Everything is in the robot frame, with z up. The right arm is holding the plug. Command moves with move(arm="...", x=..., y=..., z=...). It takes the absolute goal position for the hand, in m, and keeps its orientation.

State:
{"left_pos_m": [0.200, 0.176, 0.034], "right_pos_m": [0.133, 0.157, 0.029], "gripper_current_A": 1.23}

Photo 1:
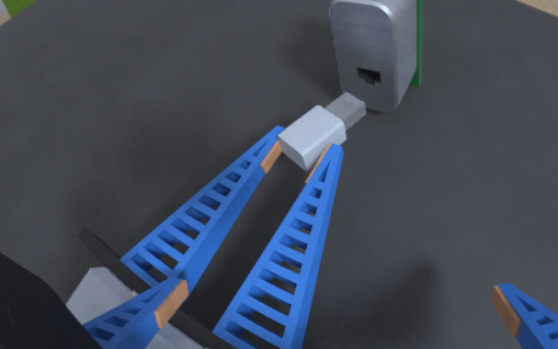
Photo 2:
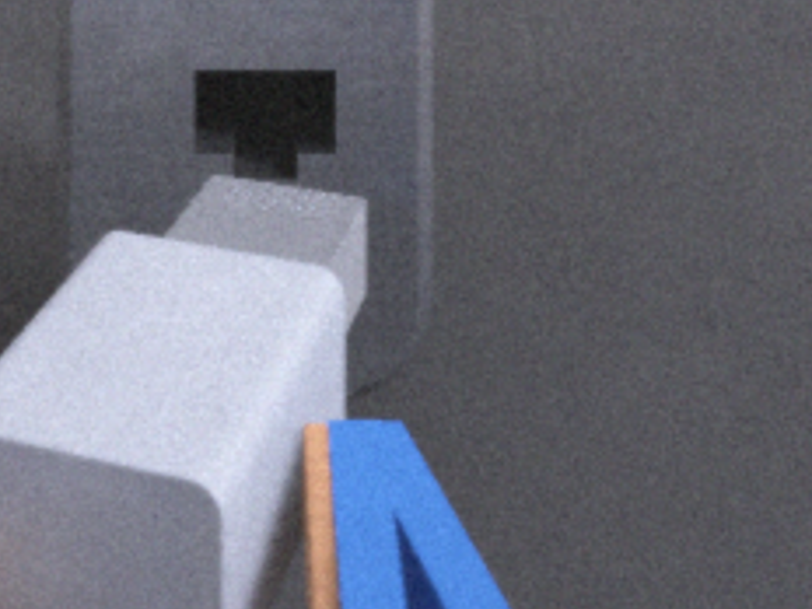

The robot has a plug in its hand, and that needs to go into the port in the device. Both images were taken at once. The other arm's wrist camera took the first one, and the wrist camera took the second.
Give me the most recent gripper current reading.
1.23 A

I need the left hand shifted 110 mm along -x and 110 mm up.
move(arm="left", x=0.090, y=0.176, z=0.144)
